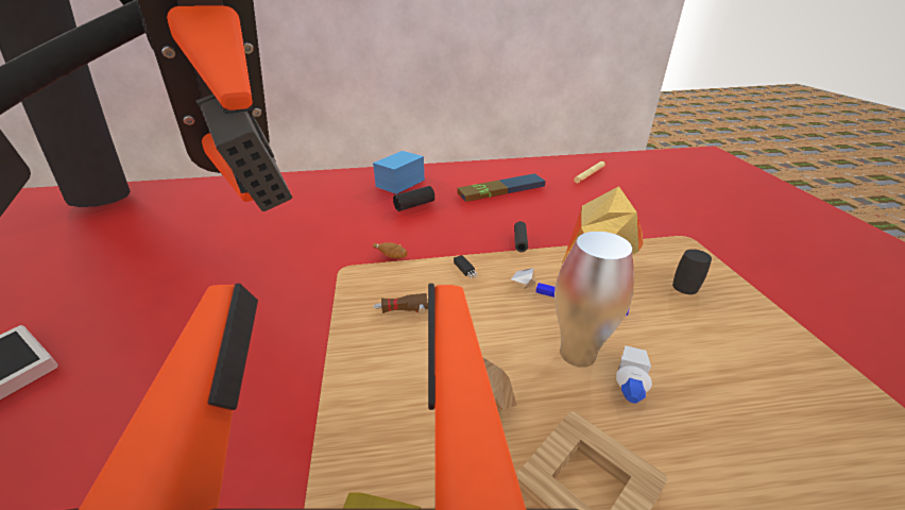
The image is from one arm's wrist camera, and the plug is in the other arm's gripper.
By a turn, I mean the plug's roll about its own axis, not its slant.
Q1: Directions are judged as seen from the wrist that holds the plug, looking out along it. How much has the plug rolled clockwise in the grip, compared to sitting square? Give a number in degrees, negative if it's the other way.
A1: 18
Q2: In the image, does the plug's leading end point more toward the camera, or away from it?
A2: Toward
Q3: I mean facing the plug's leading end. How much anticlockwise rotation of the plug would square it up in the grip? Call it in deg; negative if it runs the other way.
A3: -18
